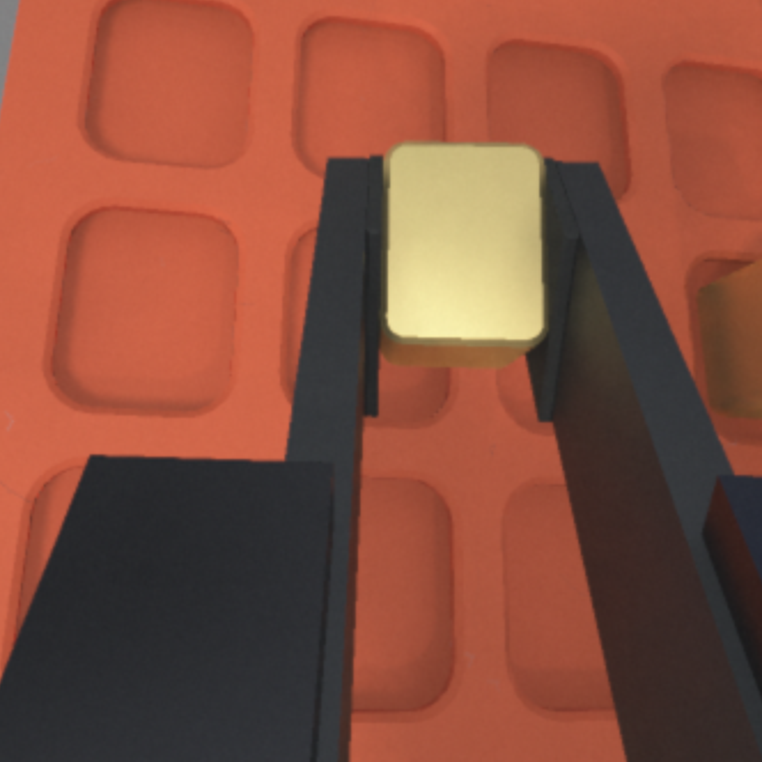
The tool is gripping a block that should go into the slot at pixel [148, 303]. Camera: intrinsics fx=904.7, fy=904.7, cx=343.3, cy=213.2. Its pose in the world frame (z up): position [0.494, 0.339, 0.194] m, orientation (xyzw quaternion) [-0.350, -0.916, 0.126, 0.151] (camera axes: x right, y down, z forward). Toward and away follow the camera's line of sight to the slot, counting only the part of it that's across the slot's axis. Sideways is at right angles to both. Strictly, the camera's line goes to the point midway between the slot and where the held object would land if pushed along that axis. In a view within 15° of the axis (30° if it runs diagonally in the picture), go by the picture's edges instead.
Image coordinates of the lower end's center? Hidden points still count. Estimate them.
(447, 282)

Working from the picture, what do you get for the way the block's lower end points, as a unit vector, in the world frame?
[-0.22, 0.09, -0.97]

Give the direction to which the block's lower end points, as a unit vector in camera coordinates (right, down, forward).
[0.04, 0.26, 0.96]

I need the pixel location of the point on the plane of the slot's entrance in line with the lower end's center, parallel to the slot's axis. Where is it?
(406, 319)

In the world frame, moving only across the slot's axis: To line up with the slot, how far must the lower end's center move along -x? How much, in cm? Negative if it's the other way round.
-2.72

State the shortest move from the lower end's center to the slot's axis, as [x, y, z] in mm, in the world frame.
[27.2, -26.8, 0.0]

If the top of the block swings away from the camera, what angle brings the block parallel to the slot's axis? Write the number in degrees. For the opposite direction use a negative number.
10

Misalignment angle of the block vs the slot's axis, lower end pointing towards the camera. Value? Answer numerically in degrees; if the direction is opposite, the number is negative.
-10

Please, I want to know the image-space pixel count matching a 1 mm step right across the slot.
7.0

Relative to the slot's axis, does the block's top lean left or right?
left

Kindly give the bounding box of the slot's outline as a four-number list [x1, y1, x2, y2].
[44, 199, 242, 412]

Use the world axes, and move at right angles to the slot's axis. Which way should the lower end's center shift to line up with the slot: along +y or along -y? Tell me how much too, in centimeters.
2.68 cm -y

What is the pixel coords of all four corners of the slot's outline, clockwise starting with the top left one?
(72, 199), (242, 214), (229, 412), (44, 403)

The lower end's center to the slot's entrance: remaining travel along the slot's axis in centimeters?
Can't tell exactly from nearly end-on: roughly 1.50 to 3.00 cm. A side view would settle it.
